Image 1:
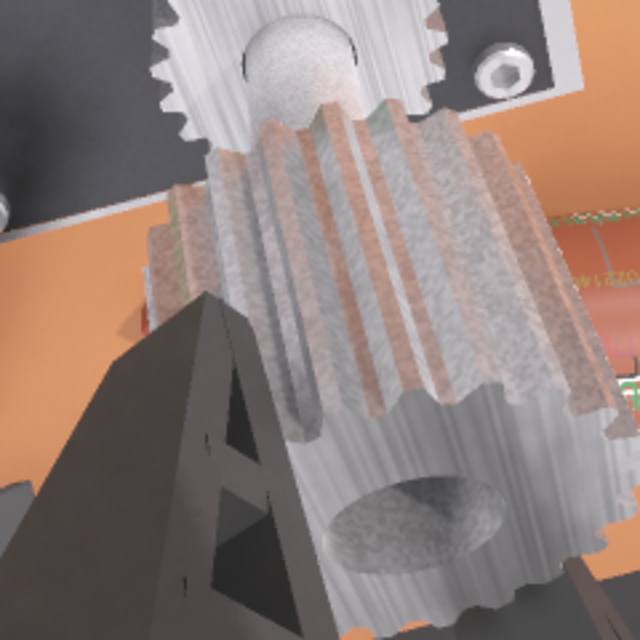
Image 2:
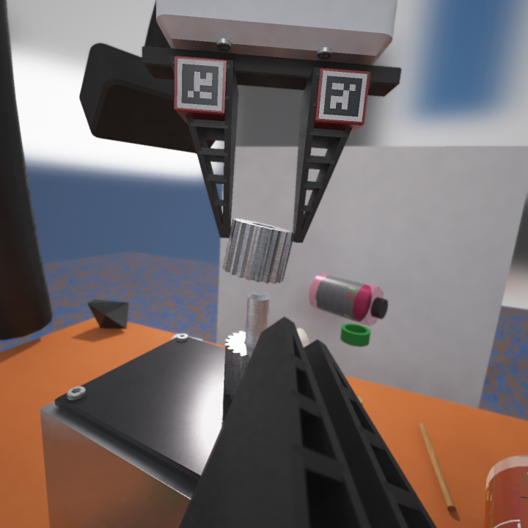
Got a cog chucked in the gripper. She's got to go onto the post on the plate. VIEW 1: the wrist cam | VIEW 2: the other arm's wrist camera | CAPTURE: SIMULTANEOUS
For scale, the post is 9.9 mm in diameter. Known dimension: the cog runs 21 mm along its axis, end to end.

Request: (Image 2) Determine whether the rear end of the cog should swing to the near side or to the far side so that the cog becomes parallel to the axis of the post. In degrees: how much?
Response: 0 deg
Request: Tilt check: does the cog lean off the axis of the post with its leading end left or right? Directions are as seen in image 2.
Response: Left
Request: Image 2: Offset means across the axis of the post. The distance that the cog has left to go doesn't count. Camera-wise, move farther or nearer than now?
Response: Nearer
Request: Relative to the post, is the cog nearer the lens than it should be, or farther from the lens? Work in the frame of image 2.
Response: Farther
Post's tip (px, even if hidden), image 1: [321, 229]
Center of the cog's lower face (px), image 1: [339, 248]
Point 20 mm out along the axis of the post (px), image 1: [348, 435]
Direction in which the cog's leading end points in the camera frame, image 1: [-0.14, -0.68, 0.72]
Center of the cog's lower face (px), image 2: [253, 273]
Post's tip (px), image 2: [259, 293]
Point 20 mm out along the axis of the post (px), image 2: [262, 247]
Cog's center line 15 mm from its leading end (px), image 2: [260, 240]
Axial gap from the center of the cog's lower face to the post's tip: 8 mm
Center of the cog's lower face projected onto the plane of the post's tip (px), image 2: [252, 290]
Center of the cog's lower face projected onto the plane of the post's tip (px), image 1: [329, 180]
